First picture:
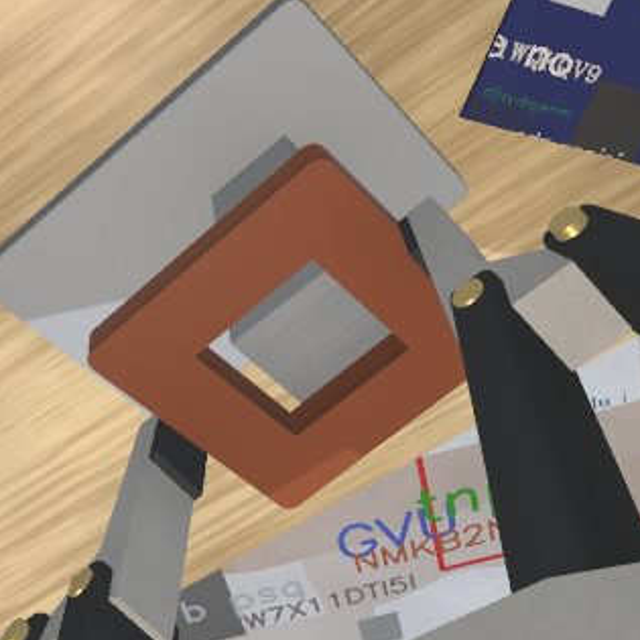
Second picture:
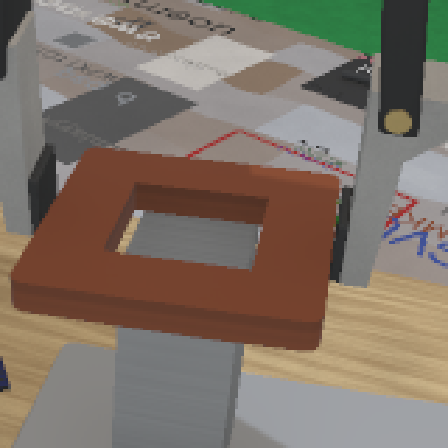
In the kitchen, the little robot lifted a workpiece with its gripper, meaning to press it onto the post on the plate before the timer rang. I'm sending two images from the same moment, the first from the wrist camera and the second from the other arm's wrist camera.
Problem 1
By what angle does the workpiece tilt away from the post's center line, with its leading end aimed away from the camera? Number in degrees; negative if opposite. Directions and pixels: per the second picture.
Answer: -0.7
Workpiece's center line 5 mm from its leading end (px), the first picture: (302, 346)
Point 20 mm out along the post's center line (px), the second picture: (199, 157)
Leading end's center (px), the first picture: (297, 330)
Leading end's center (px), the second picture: (188, 251)
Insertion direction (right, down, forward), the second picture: [-0.03, 0.89, 0.46]
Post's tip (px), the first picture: (320, 343)
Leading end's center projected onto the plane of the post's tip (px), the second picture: (187, 260)

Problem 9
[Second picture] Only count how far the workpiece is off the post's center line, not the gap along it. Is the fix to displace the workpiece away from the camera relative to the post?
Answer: Yes

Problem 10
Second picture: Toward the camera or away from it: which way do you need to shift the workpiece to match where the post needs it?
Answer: Away
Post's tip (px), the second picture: (192, 242)
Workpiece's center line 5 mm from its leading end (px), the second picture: (189, 230)
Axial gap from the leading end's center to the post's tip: 2 mm
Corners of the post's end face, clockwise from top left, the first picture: (230, 343), (329, 267), (408, 342), (312, 412)
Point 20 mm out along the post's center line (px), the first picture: (340, 415)
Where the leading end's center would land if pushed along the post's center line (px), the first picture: (295, 323)
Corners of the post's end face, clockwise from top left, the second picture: (147, 204), (259, 222), (242, 284), (119, 264)
